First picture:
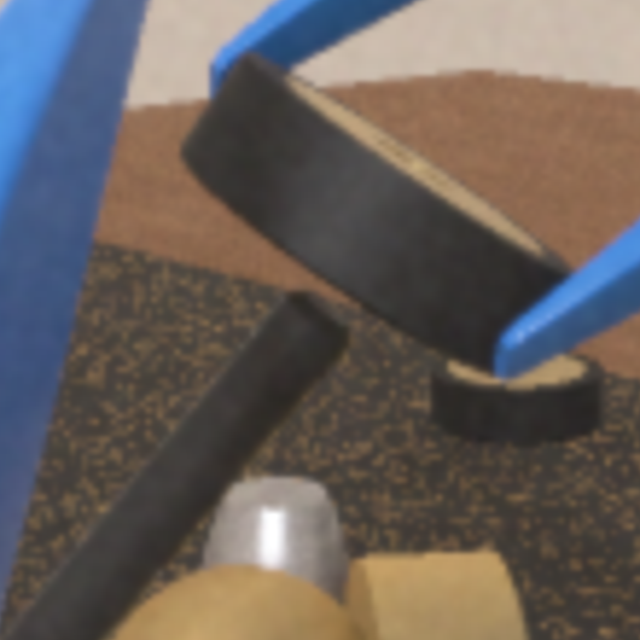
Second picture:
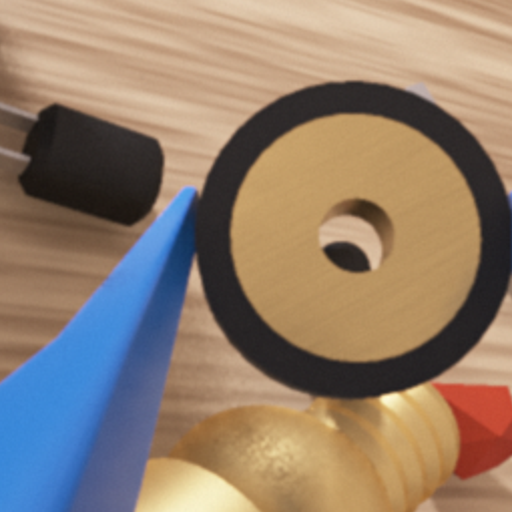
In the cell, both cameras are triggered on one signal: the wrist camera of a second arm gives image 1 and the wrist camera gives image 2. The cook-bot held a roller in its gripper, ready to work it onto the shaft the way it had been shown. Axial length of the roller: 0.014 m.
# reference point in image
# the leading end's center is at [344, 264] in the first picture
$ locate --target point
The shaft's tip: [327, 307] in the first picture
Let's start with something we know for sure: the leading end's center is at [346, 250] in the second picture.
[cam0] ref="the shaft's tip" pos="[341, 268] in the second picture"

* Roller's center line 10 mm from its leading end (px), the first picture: [393, 192]
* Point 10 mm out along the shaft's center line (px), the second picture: [340, 258]
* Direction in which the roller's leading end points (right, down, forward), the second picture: [-0.10, 0.17, 0.98]
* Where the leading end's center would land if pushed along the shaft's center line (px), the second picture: [346, 255]
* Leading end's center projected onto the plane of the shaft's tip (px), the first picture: [314, 300]
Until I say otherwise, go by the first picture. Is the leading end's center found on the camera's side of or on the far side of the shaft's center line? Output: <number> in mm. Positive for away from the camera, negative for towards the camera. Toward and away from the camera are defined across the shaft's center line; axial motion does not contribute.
-1.6
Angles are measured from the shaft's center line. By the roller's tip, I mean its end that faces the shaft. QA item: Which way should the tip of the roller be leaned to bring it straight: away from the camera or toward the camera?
The tip should be leaned 3° away from the camera.
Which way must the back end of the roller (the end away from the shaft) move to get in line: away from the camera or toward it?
Toward it
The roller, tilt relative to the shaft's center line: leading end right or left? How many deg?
Right, 6°
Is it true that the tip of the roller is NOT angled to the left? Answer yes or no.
yes
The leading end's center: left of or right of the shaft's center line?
Left
